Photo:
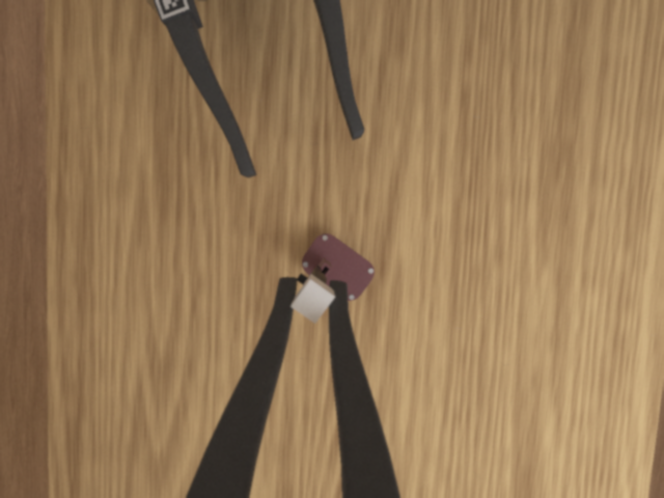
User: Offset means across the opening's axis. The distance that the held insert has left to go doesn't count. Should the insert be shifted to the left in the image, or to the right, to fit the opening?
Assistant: It should be shifted to the right.
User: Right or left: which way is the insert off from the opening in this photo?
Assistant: It's off to the left.
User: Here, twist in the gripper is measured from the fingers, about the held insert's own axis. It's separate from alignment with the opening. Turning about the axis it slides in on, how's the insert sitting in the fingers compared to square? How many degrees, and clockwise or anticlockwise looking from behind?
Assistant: 31.3 degrees clockwise
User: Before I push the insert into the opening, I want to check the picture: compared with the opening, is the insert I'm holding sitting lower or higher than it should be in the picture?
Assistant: higher
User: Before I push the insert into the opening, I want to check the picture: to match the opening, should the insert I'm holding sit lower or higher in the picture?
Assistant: lower
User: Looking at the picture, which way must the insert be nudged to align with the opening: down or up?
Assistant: Down
